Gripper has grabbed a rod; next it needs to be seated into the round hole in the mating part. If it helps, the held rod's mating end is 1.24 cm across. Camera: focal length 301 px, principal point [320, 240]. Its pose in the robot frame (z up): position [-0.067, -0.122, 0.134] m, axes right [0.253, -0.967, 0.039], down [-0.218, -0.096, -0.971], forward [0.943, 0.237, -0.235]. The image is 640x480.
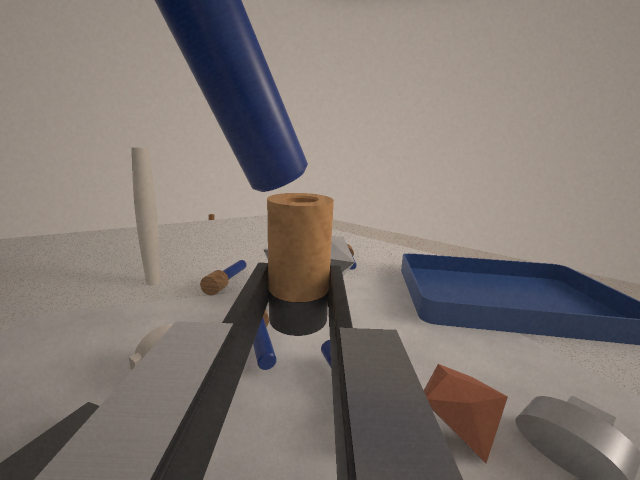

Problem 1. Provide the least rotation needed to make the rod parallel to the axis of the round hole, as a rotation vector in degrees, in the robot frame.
[20, 15, 2]
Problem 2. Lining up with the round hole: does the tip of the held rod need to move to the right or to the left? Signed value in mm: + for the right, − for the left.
5.1
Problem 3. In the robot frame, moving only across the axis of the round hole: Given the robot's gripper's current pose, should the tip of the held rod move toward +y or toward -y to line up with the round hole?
+y
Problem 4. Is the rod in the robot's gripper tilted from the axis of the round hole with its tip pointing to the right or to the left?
Right
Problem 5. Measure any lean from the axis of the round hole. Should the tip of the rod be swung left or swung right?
It should be swung left.
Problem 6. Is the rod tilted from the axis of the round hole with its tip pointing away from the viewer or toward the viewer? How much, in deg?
Away, 8°
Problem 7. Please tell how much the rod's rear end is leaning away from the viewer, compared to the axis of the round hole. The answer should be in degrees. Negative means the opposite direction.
-8
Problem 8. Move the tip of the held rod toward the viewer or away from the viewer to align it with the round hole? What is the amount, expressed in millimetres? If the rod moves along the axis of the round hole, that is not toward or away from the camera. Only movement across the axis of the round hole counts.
Away, 53.4 mm
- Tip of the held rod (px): [281, 179]
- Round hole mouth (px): [300, 198]
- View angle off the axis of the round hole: 79°
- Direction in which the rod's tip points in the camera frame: [0.36, 0.82, 0.45]
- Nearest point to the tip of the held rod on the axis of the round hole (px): [301, 160]
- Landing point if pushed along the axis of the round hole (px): [281, 245]
